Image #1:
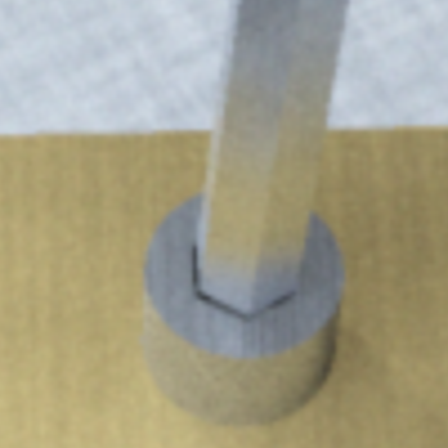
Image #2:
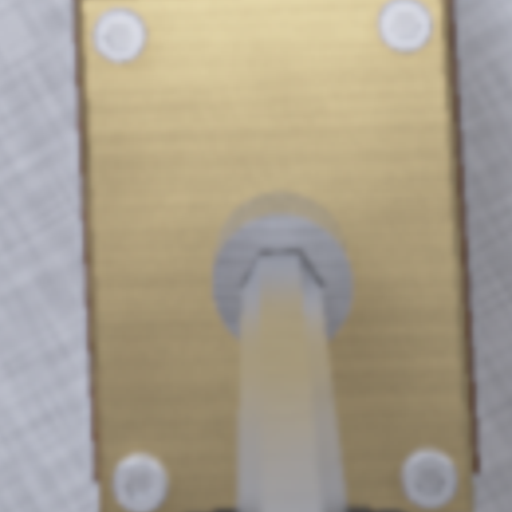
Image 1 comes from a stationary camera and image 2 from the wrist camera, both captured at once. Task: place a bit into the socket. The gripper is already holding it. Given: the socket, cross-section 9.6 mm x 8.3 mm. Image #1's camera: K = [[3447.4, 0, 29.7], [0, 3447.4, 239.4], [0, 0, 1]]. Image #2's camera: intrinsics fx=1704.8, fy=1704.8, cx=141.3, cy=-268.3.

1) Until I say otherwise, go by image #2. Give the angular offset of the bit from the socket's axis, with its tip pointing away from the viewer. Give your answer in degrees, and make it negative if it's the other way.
-2
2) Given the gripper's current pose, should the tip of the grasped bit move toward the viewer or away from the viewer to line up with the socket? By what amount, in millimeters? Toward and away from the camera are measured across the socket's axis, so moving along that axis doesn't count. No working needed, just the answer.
0.1 mm toward
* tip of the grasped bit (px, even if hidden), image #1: (245, 270)
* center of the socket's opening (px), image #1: (244, 270)
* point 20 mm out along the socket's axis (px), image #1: (254, 138)
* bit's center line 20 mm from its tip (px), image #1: (266, 137)
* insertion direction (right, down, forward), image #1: [0.01, 0.51, 0.86]
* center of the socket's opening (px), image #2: (282, 285)
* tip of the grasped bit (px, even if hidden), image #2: (280, 287)
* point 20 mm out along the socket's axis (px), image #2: (284, 339)
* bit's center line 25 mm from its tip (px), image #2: (284, 367)
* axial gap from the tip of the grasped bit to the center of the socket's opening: 0.3 mm
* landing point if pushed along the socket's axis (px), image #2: (280, 286)
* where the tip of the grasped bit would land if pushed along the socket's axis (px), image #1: (245, 272)
